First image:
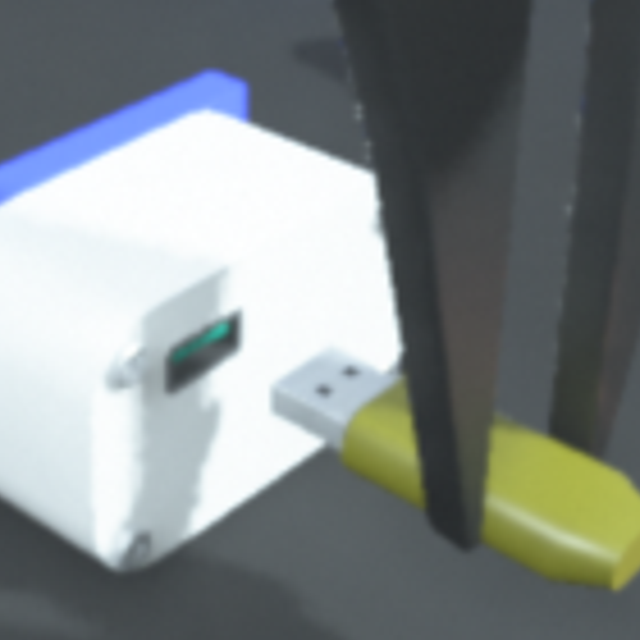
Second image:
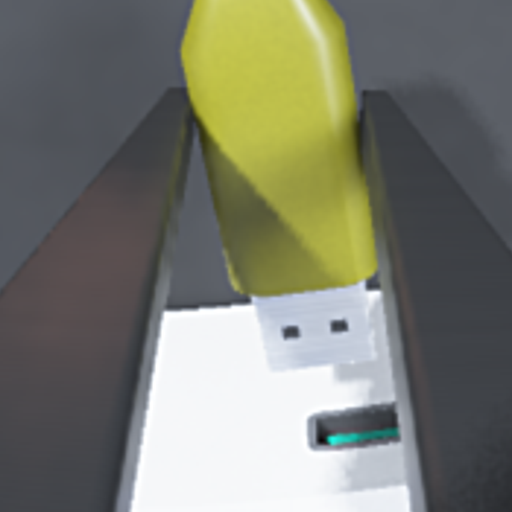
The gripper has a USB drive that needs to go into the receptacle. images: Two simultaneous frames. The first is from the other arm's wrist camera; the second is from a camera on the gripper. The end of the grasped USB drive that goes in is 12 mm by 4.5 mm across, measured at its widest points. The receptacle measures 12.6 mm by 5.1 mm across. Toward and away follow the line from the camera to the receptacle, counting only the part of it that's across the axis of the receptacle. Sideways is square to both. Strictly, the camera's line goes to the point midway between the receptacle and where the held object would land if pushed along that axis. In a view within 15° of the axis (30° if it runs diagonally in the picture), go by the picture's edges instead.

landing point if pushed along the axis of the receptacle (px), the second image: [333, 426]
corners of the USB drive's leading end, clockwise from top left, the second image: [270, 351], [373, 337], [376, 360], [269, 374]
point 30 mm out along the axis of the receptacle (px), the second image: [342, 225]
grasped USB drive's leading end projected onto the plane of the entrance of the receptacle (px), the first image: [227, 341]
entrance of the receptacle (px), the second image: [369, 425]
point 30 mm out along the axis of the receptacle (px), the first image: [398, 449]
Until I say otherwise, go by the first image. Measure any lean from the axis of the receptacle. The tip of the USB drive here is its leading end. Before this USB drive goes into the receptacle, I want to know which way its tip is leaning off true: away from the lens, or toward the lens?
Toward the lens
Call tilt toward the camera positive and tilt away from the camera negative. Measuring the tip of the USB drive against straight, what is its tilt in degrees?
+3°
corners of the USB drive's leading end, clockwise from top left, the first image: [269, 382], [329, 342], [326, 372], [267, 413]
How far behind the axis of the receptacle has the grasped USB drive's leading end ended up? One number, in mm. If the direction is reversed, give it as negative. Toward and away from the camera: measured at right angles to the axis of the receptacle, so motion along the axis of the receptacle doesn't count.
4
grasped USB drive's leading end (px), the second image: [322, 356]
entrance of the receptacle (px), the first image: [205, 350]
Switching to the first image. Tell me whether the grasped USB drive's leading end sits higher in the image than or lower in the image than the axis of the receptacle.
higher
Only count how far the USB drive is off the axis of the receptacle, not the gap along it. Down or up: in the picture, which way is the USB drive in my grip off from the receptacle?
up
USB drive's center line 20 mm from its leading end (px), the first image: [434, 447]
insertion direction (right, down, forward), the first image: [-0.72, -0.29, 0.63]
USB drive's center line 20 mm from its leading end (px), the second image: [294, 211]
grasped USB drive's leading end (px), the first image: [298, 377]
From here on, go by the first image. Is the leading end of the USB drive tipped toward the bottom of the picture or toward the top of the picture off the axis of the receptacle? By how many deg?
up, 1°
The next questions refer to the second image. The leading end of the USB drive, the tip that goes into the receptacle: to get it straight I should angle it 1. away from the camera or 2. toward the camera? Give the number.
1
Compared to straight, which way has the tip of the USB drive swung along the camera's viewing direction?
Toward the camera
